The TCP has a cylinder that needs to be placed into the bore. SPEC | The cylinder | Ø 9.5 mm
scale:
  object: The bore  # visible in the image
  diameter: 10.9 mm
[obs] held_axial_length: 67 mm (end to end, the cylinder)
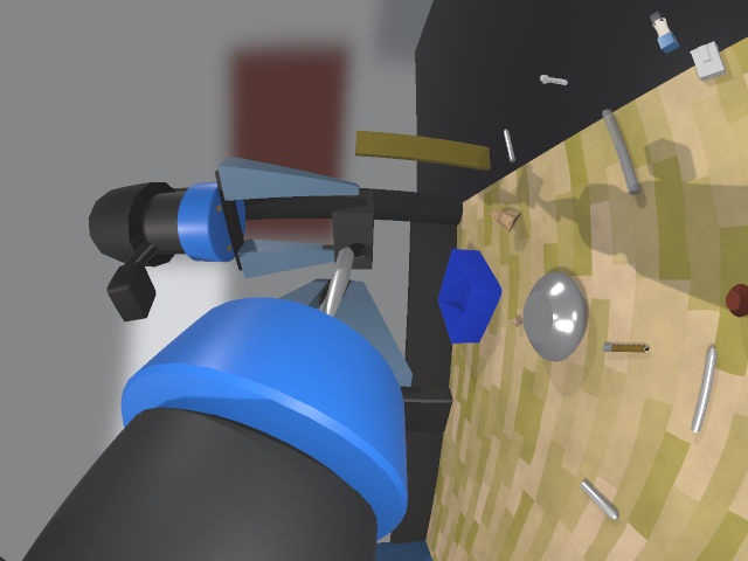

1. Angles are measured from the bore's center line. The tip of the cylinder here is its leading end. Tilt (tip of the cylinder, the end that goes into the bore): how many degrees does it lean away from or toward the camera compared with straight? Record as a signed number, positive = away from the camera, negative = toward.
2°
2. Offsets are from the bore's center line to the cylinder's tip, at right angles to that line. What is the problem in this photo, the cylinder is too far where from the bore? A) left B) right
A
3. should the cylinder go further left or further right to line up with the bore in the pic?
further right
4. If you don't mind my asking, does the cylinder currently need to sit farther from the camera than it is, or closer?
farther
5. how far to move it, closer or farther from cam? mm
farther, 2 mm
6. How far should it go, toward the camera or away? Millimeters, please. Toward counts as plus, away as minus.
-2 mm
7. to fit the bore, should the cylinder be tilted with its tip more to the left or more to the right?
left
